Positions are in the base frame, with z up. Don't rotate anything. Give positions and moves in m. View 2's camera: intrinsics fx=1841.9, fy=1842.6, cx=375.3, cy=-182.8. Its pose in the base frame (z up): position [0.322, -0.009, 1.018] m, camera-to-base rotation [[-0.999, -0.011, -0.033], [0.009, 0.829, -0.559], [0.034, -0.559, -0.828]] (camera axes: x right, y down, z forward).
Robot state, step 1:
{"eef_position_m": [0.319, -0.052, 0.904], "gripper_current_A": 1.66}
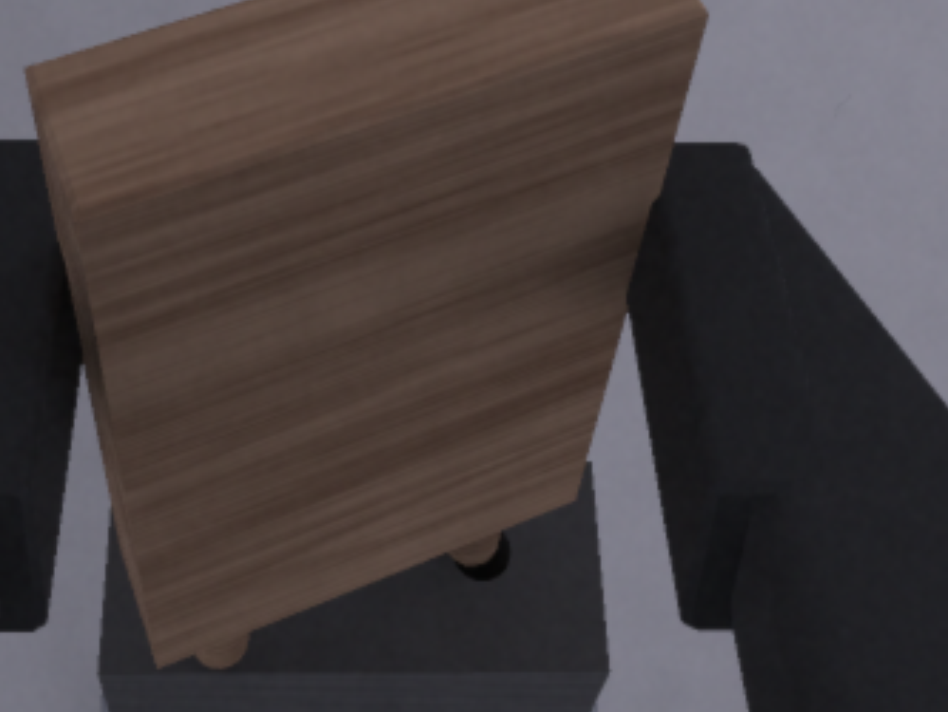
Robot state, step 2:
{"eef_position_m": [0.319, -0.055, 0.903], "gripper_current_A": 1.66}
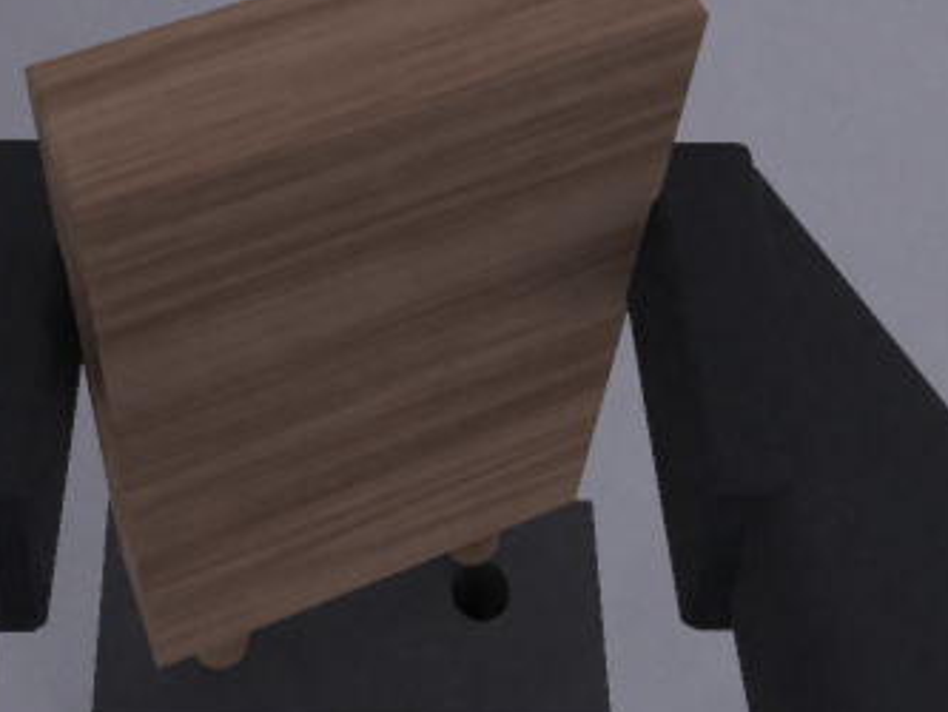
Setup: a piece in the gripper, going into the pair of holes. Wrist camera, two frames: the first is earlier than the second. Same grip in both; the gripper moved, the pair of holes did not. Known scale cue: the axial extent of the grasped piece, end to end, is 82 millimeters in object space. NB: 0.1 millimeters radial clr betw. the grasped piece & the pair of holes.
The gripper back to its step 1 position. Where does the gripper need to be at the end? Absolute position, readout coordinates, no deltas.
[0.319, -0.052, 0.904]

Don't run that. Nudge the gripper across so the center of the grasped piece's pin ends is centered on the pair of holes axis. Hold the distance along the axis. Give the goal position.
[0.319, -0.055, 0.903]
